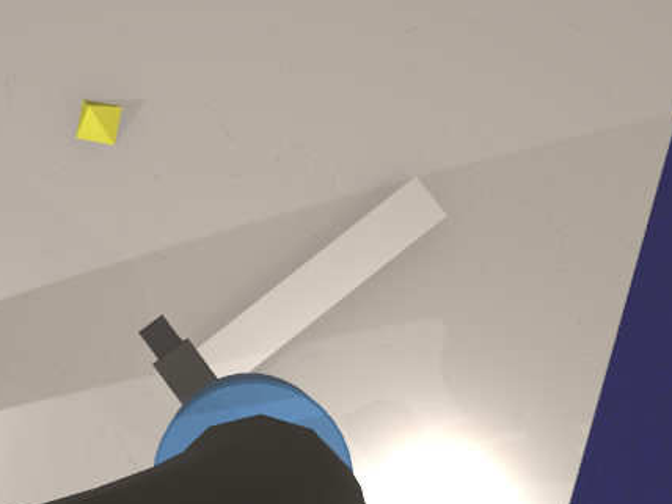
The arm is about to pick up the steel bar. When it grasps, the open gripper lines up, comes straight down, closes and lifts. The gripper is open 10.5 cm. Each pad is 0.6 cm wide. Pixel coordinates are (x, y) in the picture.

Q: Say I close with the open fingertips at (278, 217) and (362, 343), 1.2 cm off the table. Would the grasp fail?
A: No.
